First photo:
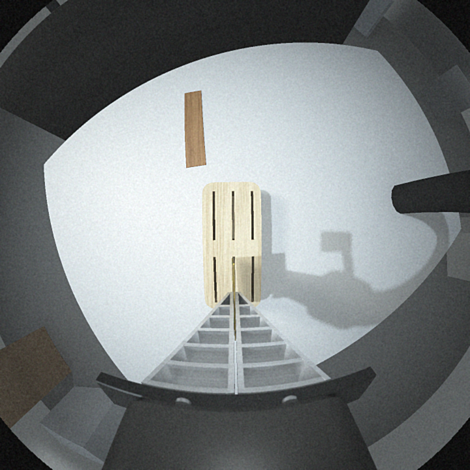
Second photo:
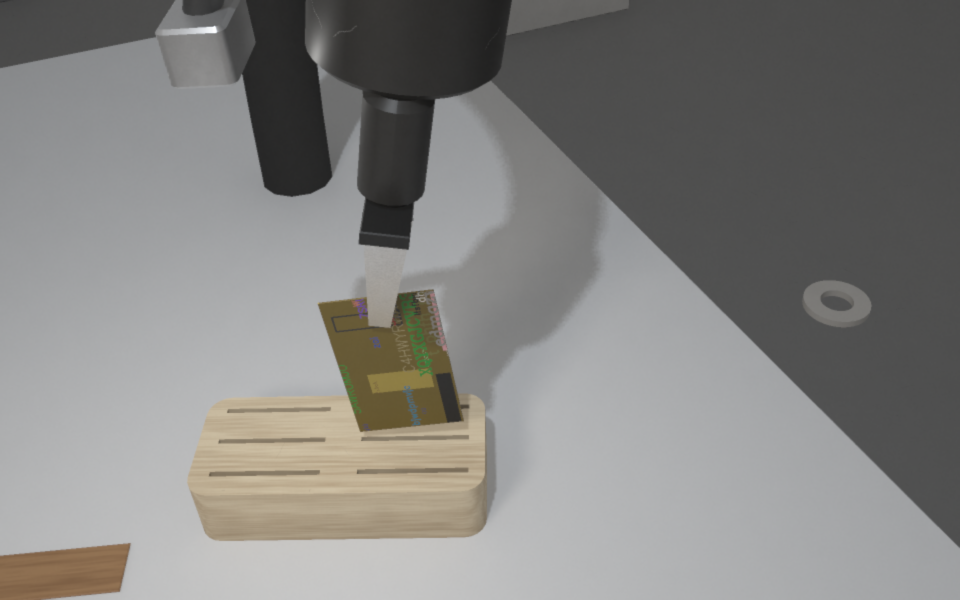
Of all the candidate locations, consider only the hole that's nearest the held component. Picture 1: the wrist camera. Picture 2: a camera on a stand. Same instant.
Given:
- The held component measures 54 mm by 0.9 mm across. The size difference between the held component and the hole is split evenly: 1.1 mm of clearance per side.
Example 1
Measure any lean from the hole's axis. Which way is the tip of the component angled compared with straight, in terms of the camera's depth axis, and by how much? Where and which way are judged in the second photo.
Toward the camera, 2°

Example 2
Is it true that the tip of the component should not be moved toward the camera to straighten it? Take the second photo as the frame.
Yes

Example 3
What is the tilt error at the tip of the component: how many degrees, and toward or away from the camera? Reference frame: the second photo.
2° toward the camera

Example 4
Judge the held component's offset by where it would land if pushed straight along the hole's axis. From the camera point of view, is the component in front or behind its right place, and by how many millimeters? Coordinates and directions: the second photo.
In front, 1 mm

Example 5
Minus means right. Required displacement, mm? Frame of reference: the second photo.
-1 mm

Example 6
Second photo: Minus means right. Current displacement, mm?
1 mm

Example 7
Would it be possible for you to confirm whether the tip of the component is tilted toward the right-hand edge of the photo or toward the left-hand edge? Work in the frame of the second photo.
It is tilted toward the right-hand edge.
